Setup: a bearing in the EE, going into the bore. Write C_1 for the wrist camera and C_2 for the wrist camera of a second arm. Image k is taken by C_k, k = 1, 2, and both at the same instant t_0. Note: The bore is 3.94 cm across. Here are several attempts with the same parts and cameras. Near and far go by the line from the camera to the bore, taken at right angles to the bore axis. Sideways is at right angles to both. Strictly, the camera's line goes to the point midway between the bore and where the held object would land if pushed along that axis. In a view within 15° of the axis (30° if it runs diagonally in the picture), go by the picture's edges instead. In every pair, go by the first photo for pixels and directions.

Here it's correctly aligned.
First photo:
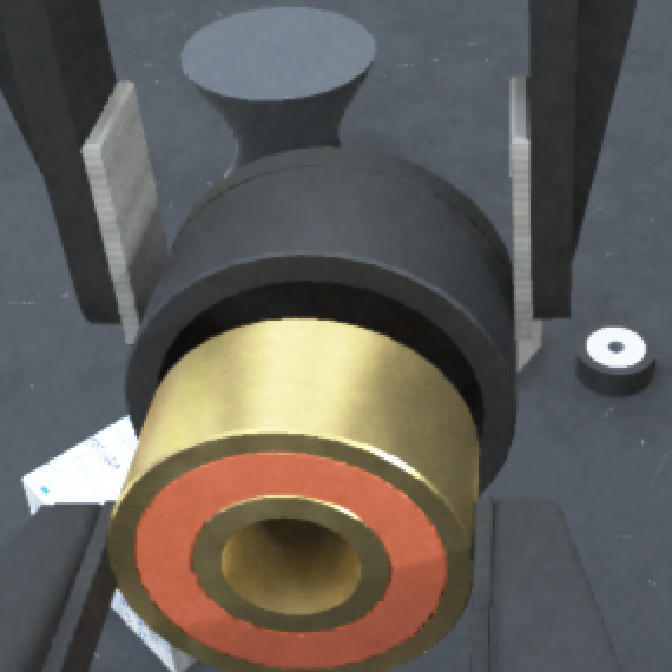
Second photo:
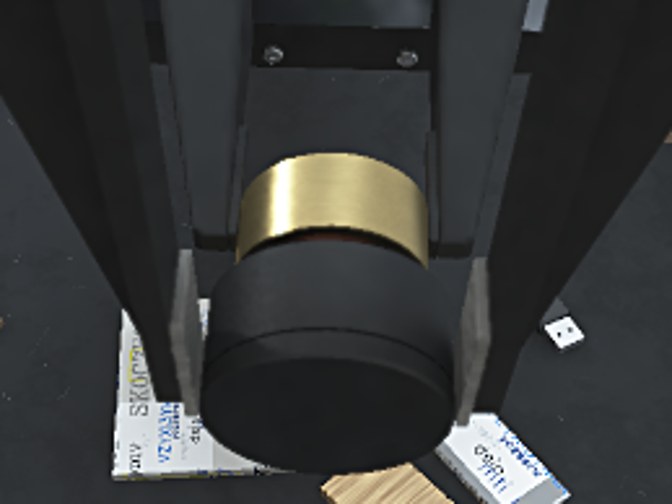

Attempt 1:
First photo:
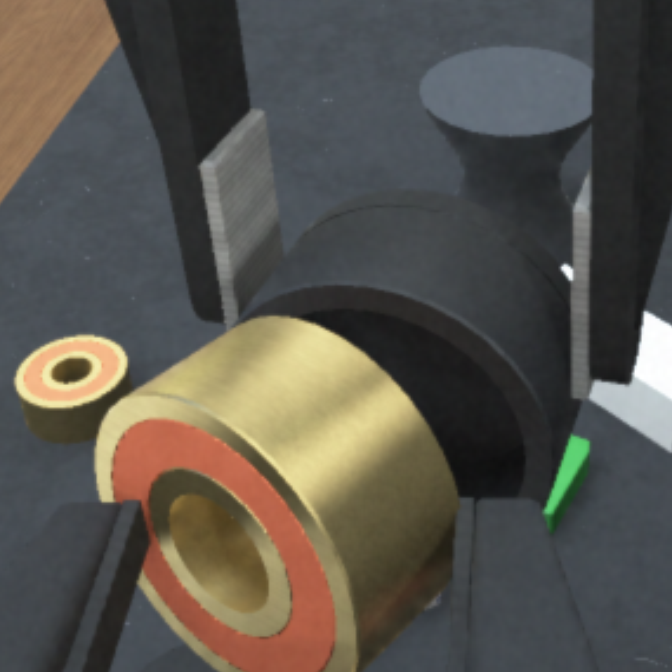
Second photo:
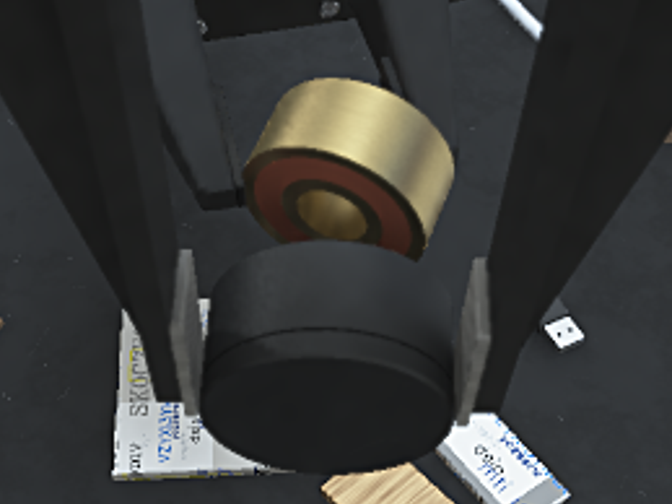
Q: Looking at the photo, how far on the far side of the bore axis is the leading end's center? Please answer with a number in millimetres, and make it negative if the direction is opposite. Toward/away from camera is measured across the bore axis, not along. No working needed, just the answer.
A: -8.5
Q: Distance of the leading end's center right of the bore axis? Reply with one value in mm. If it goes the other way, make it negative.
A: -3.6
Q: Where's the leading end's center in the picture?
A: [328, 465]
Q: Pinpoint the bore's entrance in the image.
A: [378, 435]
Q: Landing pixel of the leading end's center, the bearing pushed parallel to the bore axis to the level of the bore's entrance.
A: [376, 379]

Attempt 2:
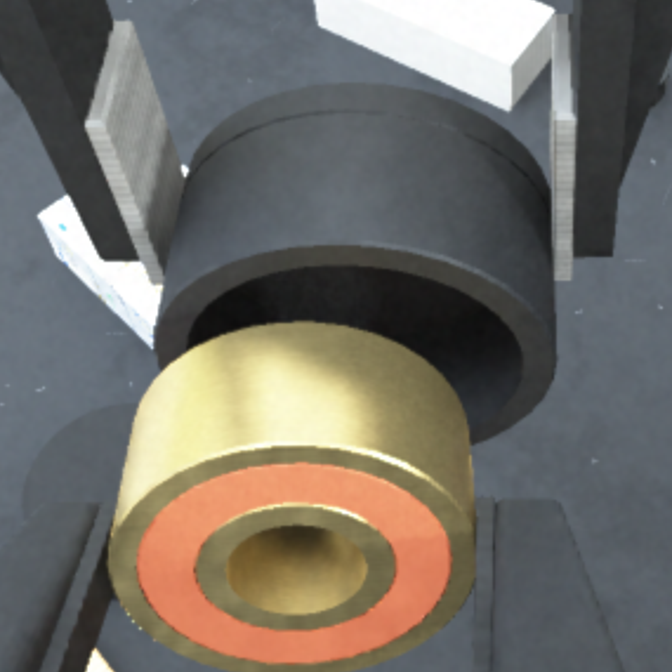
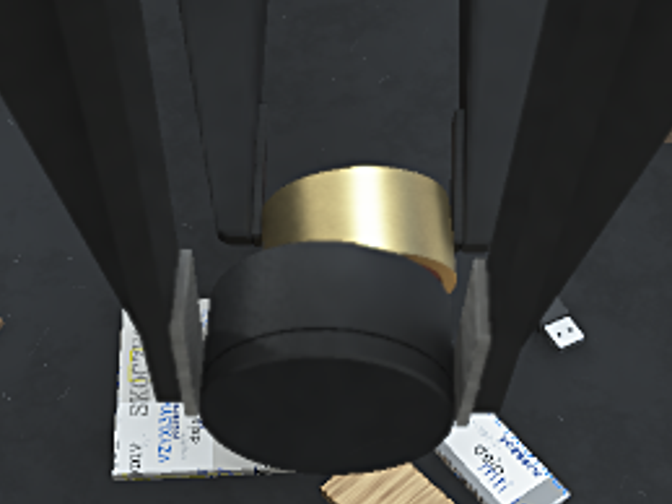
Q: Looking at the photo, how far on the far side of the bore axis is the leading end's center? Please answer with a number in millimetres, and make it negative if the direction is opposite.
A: 4.9
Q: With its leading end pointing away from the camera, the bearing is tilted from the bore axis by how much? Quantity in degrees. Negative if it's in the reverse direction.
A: 15
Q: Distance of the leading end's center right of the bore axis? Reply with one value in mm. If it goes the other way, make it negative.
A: -5.2
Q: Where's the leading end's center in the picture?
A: [303, 446]
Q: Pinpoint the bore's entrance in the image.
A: [356, 365]
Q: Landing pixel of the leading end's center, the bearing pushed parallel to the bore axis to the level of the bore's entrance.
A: [310, 383]

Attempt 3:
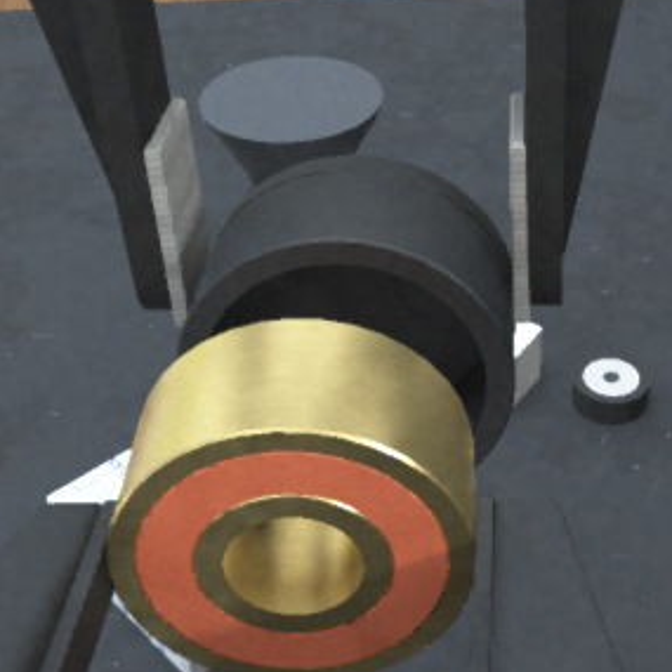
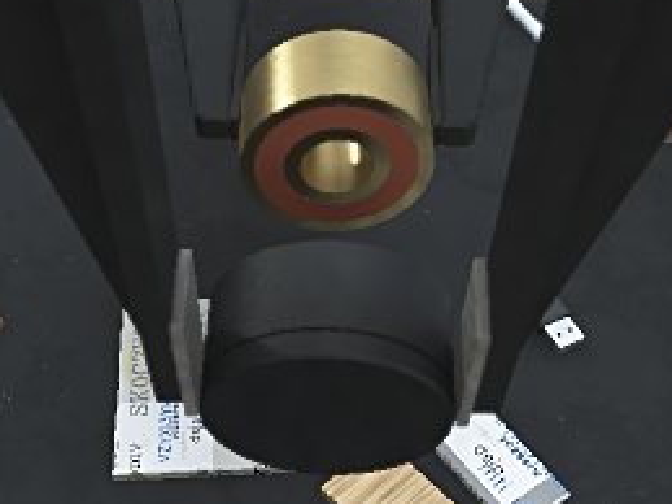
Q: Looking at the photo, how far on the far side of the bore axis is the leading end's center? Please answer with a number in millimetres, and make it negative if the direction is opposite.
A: -10.8
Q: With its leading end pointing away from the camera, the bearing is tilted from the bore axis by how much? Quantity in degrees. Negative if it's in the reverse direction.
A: -2
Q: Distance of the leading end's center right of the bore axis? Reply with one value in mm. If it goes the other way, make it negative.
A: -3.0
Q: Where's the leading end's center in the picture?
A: [307, 450]
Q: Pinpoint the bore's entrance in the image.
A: [345, 383]
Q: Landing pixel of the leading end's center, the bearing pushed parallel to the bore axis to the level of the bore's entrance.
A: [336, 317]

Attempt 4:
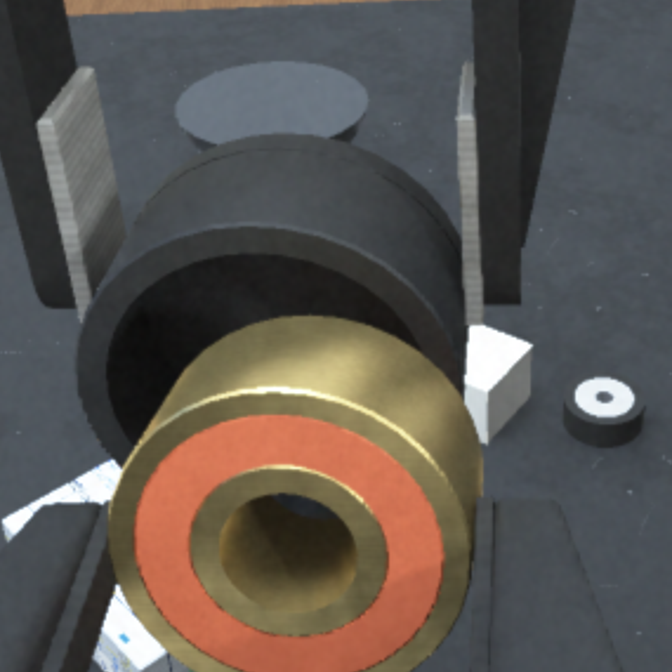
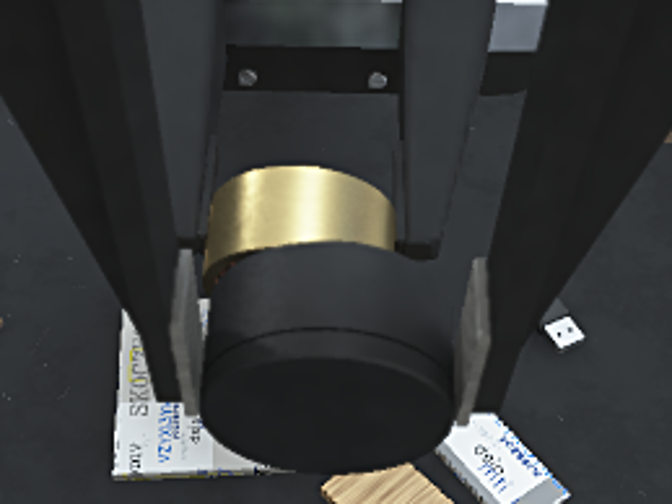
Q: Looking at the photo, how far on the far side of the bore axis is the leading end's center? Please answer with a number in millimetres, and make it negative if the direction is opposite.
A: 2.4
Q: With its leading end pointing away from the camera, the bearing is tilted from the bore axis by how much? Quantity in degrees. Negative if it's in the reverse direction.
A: 8
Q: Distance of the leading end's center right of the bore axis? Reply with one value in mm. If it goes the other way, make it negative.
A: 7.9
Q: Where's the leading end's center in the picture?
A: [319, 465]
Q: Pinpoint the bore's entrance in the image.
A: [269, 392]
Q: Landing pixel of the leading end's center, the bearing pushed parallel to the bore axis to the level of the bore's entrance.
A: [329, 422]
